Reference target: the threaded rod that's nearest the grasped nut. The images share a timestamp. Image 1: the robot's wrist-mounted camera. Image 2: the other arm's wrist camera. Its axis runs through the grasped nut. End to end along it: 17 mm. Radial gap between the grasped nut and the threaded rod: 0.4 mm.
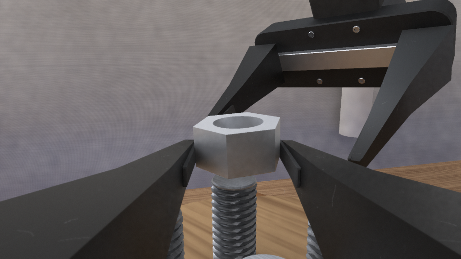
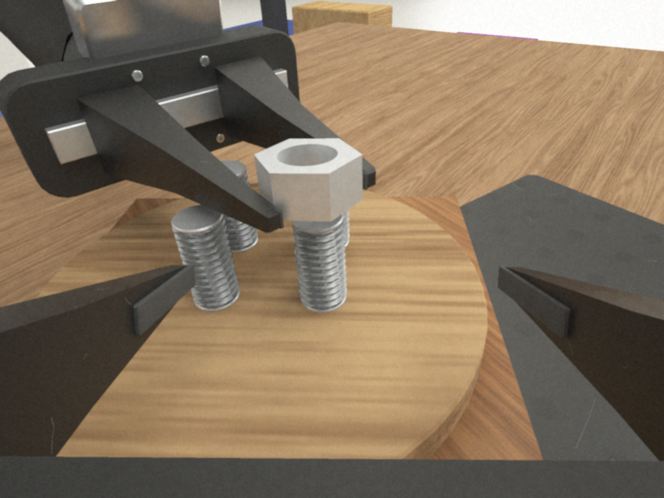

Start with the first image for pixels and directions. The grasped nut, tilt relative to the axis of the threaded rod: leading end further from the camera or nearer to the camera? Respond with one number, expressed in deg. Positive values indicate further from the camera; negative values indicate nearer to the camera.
2.7
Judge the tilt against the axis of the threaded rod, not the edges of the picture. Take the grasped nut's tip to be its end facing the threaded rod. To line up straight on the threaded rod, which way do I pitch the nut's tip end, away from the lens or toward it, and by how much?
Toward the lens, 2.7°
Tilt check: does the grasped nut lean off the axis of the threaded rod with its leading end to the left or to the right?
right
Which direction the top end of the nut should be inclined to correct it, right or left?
It should be inclined to the right.
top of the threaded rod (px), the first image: (234, 178)
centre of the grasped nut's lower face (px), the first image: (239, 161)
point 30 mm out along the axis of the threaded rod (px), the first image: (233, 109)
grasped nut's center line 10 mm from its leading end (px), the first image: (238, 138)
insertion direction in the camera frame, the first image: [0.01, 0.98, 0.21]
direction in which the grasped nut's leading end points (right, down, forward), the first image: [0.04, 0.97, 0.25]
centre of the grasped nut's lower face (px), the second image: (310, 199)
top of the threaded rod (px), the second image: (317, 216)
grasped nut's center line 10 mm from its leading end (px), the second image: (308, 173)
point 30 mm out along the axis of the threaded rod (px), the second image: (311, 139)
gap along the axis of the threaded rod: 7.9 mm
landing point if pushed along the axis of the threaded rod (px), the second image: (312, 218)
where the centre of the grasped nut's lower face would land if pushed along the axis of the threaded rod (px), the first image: (239, 178)
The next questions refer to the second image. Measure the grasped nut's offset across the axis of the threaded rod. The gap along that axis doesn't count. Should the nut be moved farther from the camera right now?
Yes
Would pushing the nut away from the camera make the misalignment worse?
No
